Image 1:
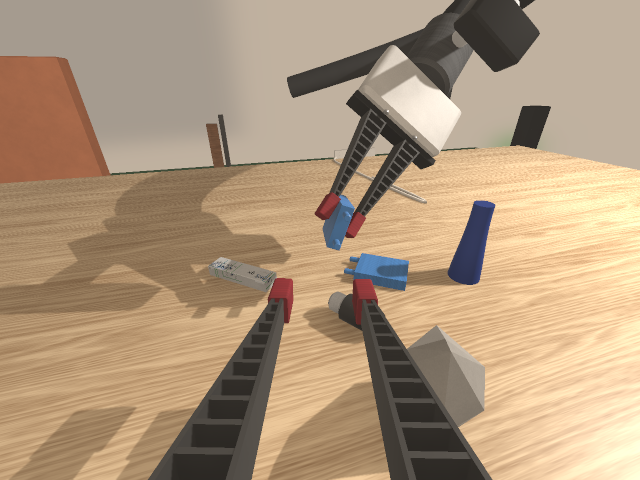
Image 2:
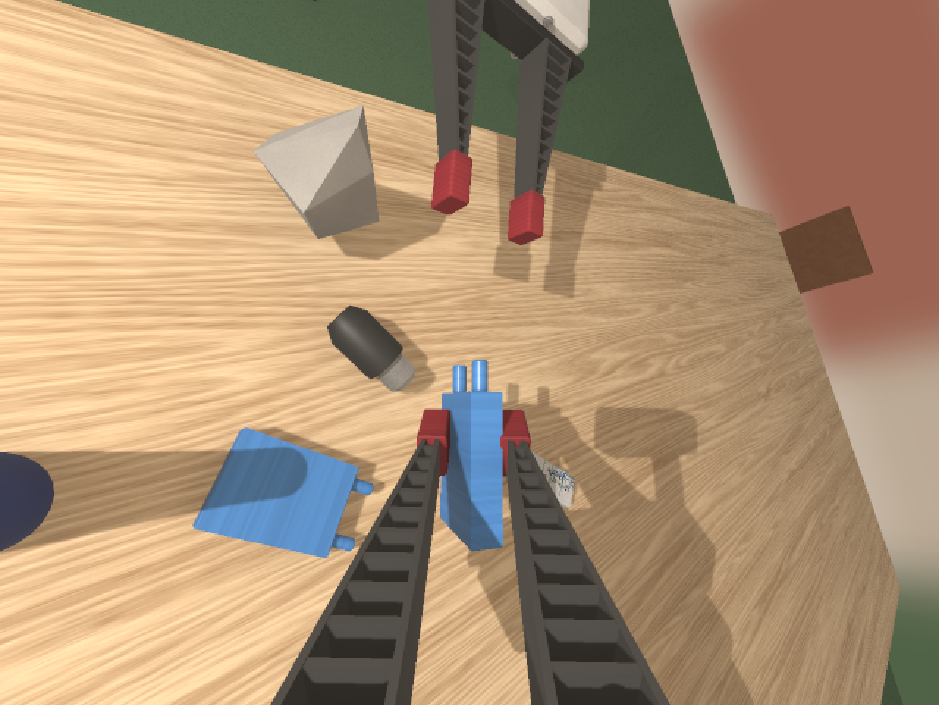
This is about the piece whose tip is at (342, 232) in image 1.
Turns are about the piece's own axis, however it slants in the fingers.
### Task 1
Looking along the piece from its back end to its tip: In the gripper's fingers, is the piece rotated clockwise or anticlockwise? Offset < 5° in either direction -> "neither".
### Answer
clockwise
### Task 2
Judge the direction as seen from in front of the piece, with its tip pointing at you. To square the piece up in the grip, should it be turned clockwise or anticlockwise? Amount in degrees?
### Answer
19° clockwise
